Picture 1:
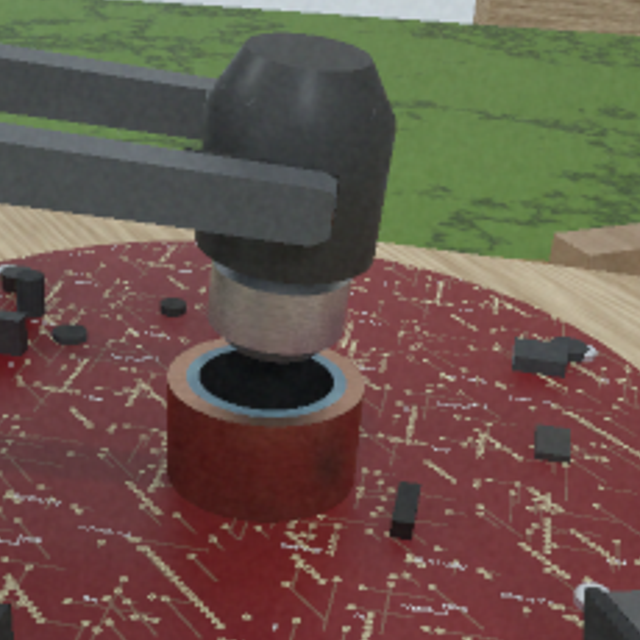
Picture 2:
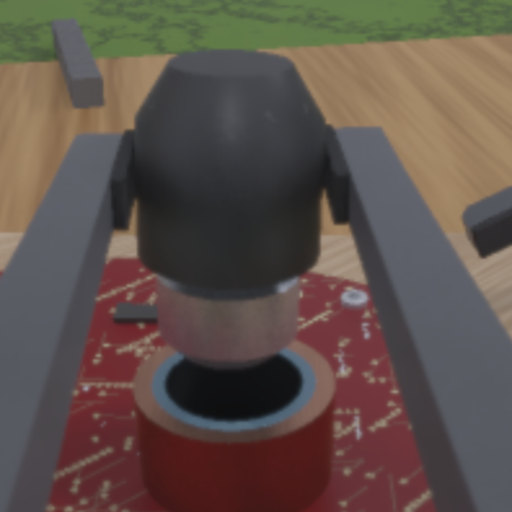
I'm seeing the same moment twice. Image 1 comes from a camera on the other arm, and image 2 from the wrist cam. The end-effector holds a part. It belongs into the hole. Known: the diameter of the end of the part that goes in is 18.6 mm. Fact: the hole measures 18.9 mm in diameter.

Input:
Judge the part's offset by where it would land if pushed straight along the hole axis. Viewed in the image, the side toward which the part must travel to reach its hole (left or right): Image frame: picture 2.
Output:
Right
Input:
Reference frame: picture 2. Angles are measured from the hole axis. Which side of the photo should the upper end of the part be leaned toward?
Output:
The left.
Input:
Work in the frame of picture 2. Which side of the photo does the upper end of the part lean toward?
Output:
The right.
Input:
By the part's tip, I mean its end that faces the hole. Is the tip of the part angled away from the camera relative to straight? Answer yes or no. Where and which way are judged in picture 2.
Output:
no
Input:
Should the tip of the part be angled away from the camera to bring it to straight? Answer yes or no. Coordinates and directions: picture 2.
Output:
yes
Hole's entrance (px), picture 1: (266, 377)
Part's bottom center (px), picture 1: (273, 339)
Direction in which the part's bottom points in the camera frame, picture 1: [-0.13, 0.82, 0.56]
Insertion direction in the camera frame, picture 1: [-0.08, 0.85, 0.52]
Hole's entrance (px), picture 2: (233, 381)
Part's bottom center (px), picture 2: (227, 344)
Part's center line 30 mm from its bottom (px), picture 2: (229, 131)
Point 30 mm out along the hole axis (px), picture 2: (227, 181)
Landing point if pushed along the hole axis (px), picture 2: (228, 379)
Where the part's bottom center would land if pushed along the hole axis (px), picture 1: (271, 376)
